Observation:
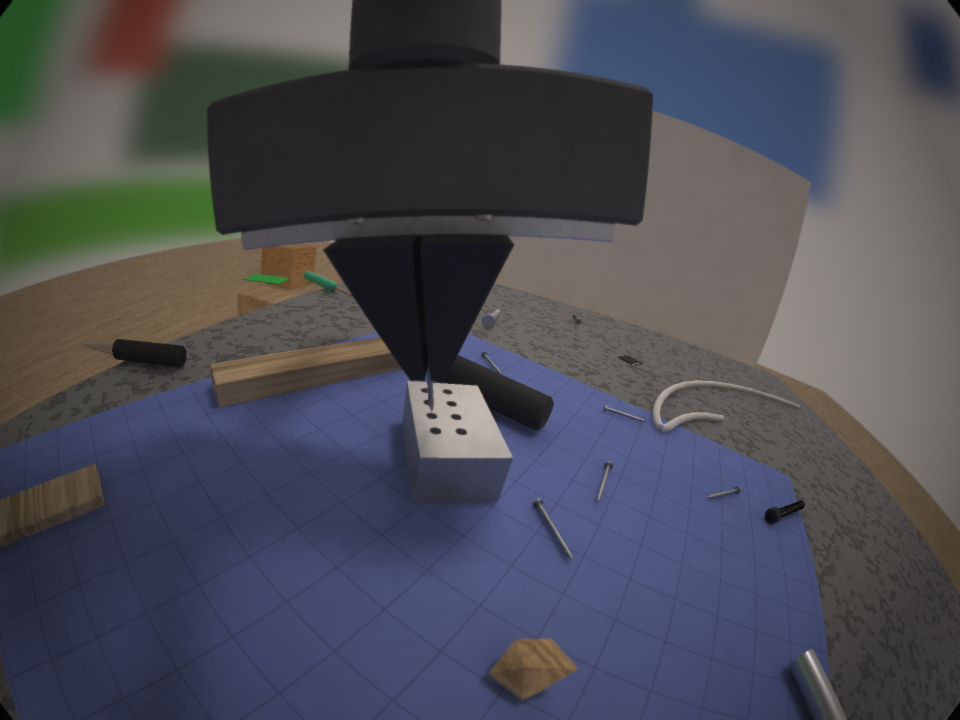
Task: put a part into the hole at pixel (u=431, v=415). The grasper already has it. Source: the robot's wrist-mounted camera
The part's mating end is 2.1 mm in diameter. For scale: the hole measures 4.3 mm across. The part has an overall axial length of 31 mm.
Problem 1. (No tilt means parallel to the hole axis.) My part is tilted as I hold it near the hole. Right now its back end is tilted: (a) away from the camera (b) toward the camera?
b
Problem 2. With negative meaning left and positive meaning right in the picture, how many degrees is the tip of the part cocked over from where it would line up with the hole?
11°
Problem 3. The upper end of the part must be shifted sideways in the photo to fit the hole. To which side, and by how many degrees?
Right, 11°
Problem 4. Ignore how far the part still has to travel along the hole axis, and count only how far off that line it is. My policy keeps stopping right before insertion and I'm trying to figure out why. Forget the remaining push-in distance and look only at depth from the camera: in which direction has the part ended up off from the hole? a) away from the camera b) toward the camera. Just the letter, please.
b
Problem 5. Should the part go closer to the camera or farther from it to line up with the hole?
Farther
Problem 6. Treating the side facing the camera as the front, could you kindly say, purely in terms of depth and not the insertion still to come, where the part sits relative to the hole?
In front of it
